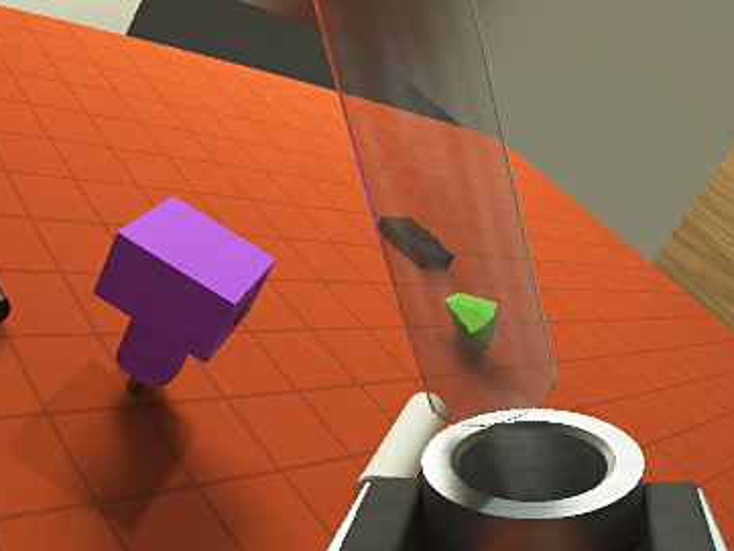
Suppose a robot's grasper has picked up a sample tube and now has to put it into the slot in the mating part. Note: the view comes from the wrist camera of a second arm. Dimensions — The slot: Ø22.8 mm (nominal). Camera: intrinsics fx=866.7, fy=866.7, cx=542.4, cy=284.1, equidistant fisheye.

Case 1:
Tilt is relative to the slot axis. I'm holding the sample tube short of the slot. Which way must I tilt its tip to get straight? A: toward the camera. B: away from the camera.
A

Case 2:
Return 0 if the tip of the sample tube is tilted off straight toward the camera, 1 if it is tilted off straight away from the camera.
1

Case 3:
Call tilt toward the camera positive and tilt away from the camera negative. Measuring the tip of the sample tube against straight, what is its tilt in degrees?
-7.6°

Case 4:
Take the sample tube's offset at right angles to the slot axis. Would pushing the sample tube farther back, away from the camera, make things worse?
Yes

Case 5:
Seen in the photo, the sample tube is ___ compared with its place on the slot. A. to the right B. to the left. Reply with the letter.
B

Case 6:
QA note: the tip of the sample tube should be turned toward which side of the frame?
Left

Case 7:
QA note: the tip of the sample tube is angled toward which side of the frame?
Right

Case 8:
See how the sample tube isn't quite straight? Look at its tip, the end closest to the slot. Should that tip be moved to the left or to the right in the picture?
Left
